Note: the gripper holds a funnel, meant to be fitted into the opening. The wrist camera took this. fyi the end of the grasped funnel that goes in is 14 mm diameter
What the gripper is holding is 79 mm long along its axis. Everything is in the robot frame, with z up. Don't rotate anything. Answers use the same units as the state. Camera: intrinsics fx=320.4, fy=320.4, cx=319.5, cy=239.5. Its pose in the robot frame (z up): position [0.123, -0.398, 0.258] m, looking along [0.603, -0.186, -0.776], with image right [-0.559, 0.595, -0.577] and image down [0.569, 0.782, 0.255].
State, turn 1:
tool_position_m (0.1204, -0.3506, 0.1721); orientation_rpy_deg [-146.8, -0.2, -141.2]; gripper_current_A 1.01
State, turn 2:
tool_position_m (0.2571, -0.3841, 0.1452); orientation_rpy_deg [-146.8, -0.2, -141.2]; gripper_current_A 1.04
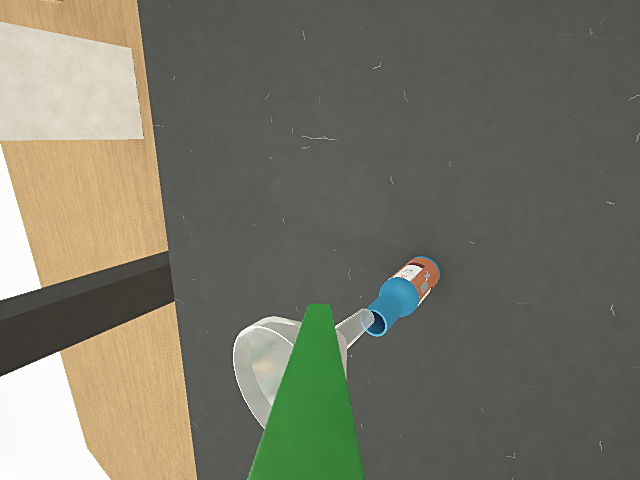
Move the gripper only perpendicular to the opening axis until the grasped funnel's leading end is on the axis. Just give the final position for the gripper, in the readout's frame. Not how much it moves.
(0.2562, -0.3787, 0.1452)
